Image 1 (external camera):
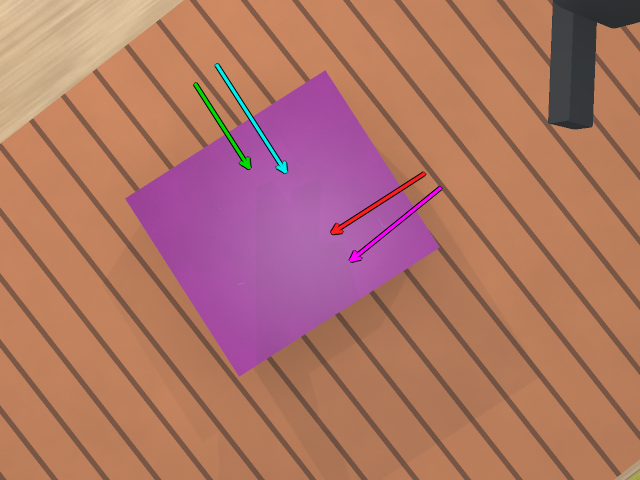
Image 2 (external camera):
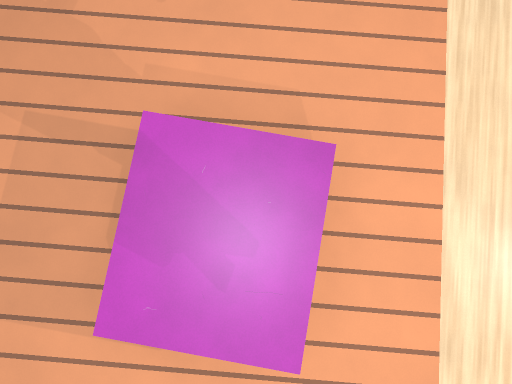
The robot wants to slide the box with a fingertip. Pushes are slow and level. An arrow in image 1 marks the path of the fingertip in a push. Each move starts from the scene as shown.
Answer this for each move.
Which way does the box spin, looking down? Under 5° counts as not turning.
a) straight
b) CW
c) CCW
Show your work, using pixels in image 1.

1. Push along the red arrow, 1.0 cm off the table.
Center of mass: [285, 224]
Path: [423, 173] to [332, 232]
Looking along the push, its line passes 1.7 cm left of the center of mass.
Pushing on the left turns it clockwise.
Answer: b

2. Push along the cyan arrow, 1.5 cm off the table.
Center of mass: [285, 224]
Path: [216, 65] to [285, 171]
Looking along the push, its line passes 1.5 cm left of the center of mass.
Pushing on the left turns it clockwise.
Answer: b
